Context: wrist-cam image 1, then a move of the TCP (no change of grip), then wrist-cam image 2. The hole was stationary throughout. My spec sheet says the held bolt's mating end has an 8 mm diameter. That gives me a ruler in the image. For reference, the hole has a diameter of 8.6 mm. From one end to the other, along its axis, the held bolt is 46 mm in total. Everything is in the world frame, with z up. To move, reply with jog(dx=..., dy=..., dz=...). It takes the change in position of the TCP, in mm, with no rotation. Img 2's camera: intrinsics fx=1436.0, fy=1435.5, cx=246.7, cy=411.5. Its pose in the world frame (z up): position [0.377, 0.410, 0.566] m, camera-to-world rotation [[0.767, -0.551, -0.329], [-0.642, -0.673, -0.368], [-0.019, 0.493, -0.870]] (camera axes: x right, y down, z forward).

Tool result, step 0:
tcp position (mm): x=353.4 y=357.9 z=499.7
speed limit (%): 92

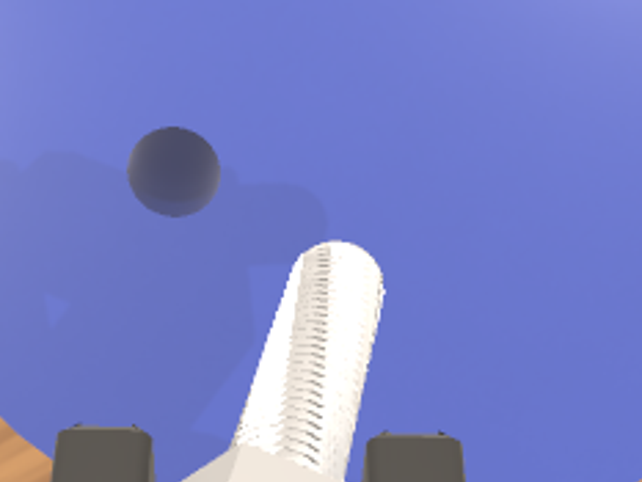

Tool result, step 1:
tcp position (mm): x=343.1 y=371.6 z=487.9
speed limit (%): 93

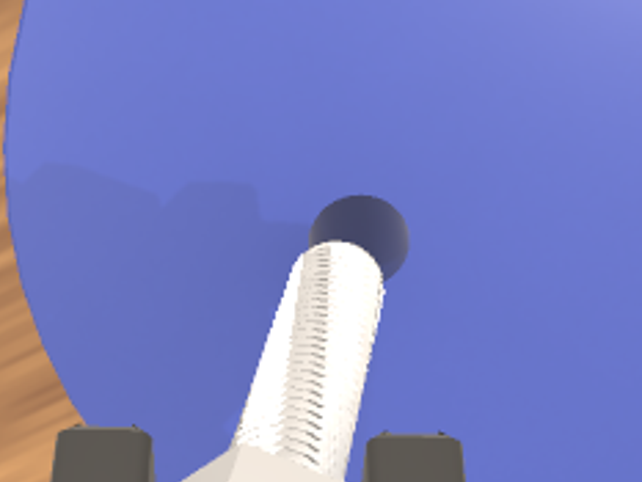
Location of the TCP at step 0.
x=353.4 y=357.9 z=499.7
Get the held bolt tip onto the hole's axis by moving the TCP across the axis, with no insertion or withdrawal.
jog(dx=3.0, dy=0.8, dz=0.0)
